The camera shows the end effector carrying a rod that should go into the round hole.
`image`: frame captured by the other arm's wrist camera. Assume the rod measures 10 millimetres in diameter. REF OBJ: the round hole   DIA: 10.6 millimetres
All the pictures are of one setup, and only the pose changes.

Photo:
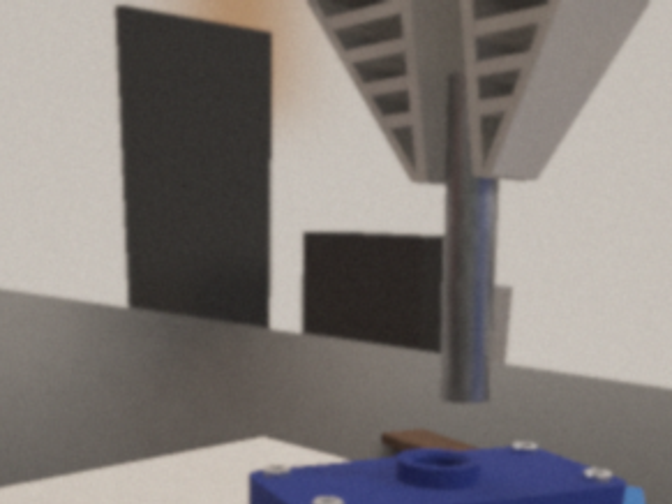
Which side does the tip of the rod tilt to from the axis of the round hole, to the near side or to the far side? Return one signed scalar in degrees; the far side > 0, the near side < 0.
-3
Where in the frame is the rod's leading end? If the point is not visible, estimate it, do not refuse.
(465, 400)
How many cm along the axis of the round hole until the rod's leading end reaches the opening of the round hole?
1.20 cm

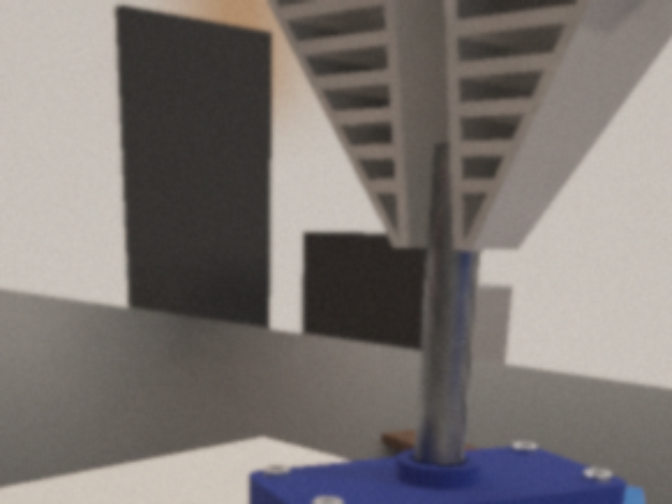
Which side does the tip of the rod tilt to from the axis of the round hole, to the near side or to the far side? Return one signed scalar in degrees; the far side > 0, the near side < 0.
0
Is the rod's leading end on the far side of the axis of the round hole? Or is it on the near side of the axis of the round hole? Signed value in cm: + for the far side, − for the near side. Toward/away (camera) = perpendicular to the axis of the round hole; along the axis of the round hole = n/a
0.00
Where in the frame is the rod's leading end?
(438, 457)
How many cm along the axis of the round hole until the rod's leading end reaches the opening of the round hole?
0.01 cm

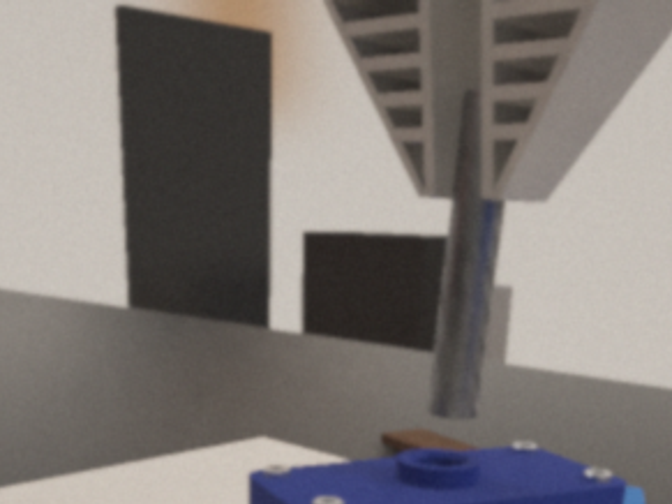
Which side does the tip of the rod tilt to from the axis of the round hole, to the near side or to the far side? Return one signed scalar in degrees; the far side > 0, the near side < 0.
2
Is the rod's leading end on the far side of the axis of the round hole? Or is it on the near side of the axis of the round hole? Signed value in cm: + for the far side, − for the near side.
0.33
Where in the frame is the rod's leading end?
(451, 413)
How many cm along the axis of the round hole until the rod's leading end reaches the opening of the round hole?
0.87 cm

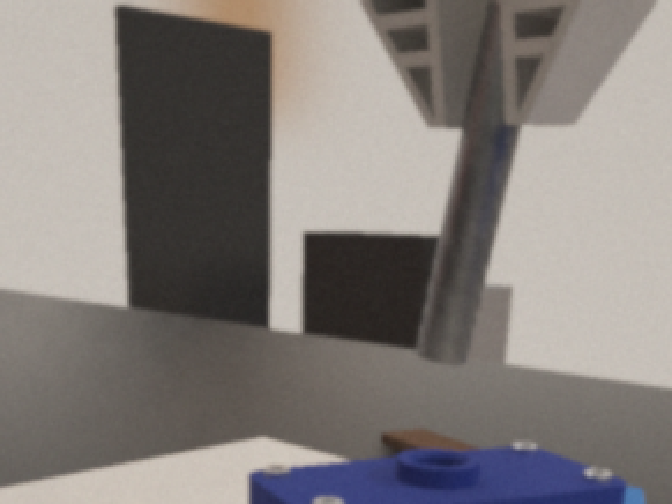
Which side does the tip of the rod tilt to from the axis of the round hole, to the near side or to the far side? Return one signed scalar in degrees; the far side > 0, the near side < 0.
6
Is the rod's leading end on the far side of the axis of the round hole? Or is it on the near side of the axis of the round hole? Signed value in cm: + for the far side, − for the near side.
-0.35
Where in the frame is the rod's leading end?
(441, 356)
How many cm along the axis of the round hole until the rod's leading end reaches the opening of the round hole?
2.08 cm

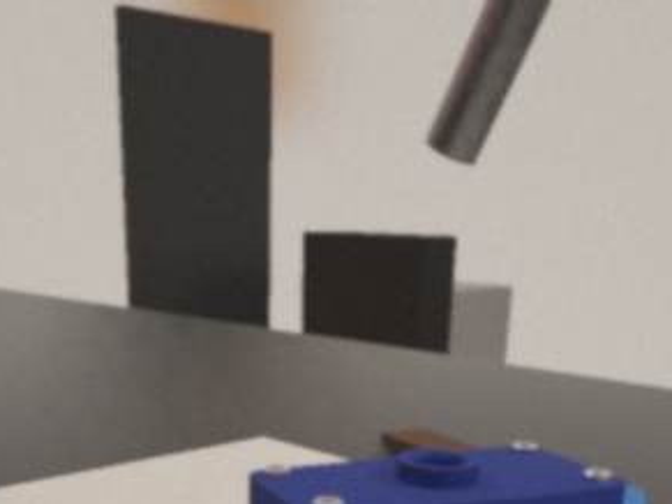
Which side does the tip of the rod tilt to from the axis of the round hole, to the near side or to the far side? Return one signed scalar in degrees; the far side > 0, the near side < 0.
18
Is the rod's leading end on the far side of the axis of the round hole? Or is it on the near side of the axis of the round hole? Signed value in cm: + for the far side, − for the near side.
-0.29
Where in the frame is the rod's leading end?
(450, 151)
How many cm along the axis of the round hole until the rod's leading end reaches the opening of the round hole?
5.68 cm

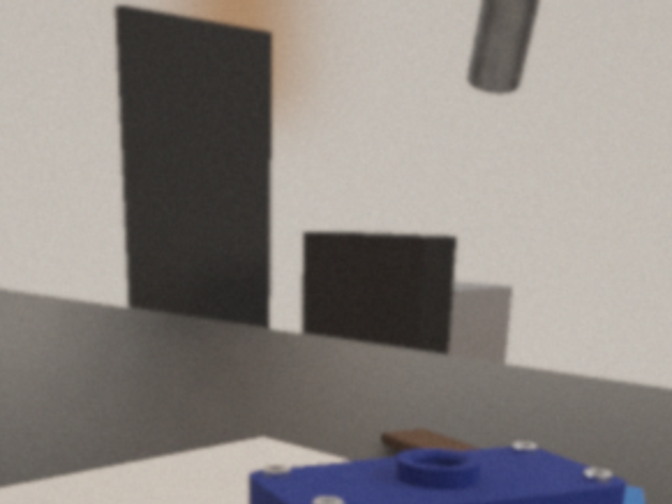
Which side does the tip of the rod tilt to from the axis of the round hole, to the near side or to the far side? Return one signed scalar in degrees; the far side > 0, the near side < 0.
31
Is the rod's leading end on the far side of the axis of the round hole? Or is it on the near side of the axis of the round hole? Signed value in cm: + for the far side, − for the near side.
0.69
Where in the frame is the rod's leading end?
(493, 80)
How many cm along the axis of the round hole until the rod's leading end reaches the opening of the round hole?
6.92 cm

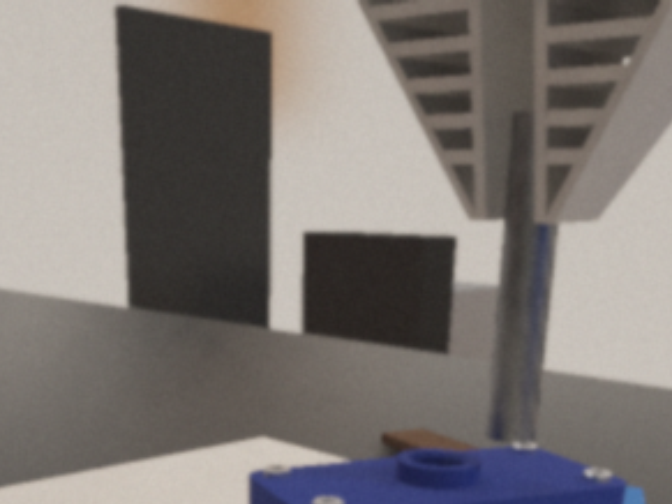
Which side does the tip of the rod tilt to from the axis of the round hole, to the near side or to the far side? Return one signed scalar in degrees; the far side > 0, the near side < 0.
2
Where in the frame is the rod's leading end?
(510, 436)
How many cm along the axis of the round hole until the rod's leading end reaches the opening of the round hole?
0.53 cm

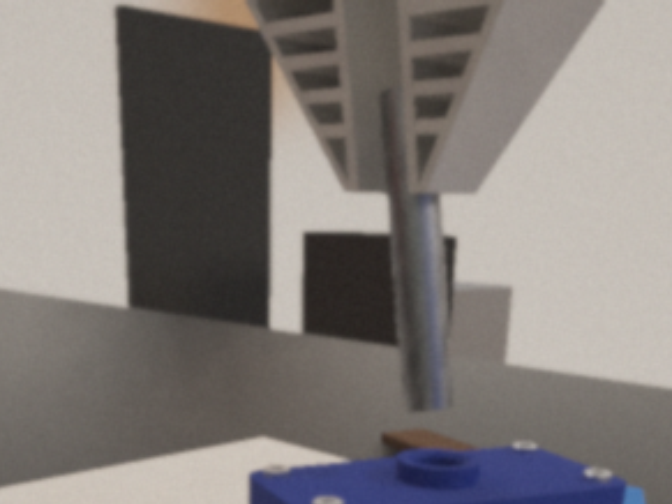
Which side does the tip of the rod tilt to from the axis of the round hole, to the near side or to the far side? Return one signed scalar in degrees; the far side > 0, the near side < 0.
-6
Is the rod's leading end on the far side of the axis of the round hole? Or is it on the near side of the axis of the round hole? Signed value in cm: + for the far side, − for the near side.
-0.11
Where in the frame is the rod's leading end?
(428, 409)
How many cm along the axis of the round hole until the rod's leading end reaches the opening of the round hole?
1.02 cm
